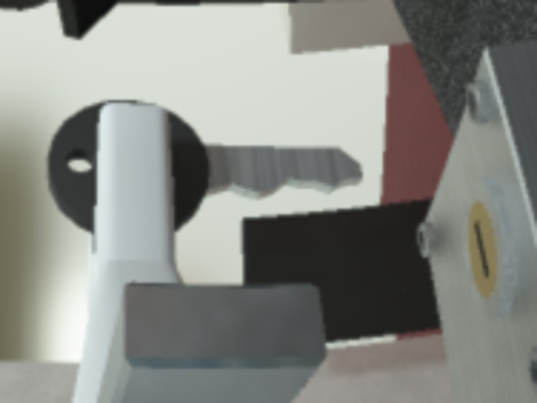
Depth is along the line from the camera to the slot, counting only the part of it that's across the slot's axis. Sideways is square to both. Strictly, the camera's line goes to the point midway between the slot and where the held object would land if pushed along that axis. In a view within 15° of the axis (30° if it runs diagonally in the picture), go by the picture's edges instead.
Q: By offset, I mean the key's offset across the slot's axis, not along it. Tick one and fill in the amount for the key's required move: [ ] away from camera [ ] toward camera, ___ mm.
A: Toward camera, 7 mm

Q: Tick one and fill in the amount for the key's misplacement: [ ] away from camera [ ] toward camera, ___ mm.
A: Away from camera, 7 mm

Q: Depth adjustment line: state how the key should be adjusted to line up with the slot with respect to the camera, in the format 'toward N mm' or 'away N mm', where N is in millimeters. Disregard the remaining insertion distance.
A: toward 7 mm

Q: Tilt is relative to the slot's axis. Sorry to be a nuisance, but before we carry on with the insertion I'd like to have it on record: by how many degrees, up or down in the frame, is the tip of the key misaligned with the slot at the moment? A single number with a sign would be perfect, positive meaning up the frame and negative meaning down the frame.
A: -5°

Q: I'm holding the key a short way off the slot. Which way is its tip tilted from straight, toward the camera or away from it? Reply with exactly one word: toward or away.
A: away

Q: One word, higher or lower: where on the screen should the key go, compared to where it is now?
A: lower

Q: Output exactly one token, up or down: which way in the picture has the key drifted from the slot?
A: up

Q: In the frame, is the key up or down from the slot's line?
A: It's up from the line in the frame.
